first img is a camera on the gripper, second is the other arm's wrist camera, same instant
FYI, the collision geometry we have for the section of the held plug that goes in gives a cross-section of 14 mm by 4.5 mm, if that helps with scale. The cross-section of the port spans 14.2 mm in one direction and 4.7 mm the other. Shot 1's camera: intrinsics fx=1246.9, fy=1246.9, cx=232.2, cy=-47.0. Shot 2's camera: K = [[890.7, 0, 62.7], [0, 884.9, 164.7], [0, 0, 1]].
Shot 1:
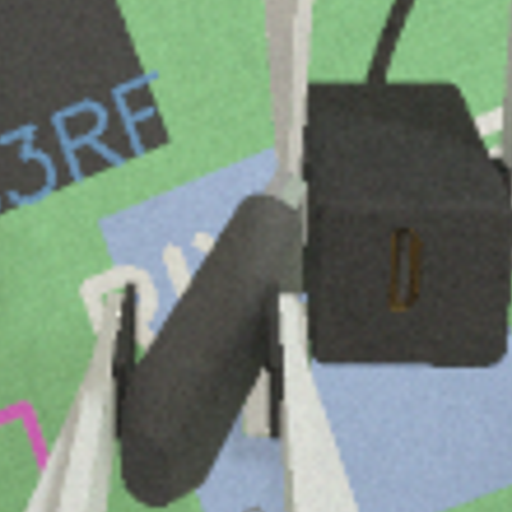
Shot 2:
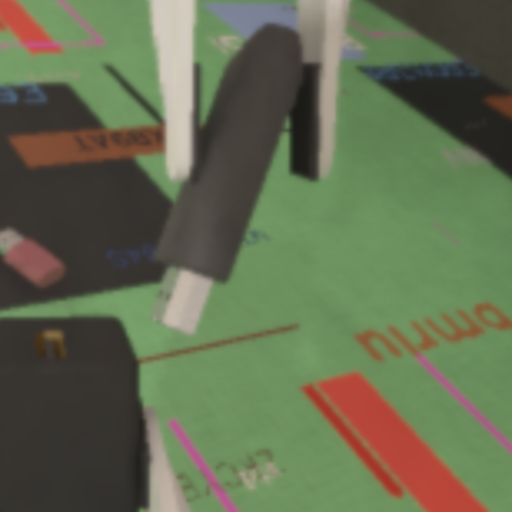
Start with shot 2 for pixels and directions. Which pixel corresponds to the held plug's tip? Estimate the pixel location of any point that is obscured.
[168, 326]
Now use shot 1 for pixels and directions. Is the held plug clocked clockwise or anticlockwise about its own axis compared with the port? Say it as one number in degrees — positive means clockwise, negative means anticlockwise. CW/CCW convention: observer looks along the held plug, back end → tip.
0
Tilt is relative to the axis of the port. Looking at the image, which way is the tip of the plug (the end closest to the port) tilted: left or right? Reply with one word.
right
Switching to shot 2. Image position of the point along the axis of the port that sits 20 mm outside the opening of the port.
[48, 229]
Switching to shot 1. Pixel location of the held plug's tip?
[293, 209]
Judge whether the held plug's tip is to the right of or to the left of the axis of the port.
Left
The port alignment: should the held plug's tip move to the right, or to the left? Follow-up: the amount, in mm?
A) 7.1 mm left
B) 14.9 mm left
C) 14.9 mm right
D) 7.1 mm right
C
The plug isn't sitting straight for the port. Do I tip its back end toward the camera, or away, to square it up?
Toward
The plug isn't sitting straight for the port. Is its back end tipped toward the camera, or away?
Away
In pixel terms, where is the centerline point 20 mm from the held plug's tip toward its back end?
[241, 299]
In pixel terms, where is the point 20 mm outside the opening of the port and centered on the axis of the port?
[424, 345]
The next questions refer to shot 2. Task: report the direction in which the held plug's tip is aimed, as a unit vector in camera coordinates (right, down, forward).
[-0.36, 0.93, -0.11]
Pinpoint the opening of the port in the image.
[49, 344]
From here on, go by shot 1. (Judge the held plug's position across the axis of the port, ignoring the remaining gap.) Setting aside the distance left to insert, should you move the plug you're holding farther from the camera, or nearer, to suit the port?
Farther
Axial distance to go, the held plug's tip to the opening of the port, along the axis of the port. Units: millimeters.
6.9 mm
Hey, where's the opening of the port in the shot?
[405, 270]
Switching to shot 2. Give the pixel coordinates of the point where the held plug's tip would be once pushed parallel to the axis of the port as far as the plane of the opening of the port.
[168, 369]
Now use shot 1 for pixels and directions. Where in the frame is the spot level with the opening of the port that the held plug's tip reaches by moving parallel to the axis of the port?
[291, 187]
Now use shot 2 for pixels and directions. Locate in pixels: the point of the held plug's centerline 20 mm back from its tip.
[212, 206]
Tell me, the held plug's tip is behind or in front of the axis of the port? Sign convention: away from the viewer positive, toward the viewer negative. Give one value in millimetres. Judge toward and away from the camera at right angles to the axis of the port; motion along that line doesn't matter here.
-12.0
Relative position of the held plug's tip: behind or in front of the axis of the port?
In front
